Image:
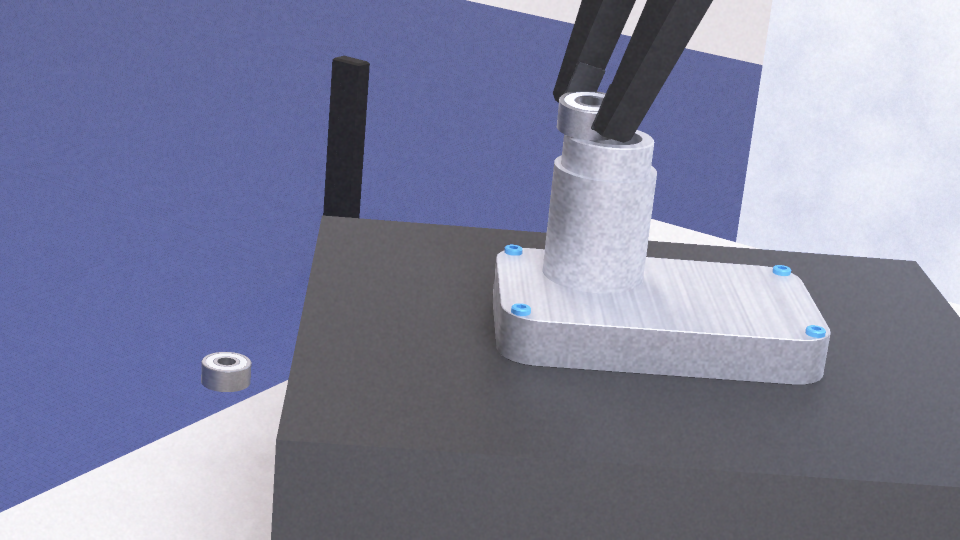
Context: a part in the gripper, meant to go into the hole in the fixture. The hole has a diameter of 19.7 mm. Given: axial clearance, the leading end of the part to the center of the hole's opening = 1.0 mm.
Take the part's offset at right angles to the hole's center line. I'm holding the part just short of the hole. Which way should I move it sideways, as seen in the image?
Right.
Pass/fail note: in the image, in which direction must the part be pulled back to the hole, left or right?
Right
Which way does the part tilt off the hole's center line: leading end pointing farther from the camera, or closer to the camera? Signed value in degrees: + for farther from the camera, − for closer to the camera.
5
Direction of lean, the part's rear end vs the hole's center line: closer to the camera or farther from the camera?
closer
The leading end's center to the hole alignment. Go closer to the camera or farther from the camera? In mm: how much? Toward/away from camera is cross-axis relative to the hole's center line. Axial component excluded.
1.3 mm closer
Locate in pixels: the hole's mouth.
[609, 135]
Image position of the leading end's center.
[588, 128]
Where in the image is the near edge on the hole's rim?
[608, 144]
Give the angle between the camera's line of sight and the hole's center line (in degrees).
75
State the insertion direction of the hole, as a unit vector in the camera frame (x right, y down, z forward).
[-0.09, 0.93, 0.35]
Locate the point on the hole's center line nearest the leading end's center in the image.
[609, 132]
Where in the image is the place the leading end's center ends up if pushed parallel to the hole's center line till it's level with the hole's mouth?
[588, 132]
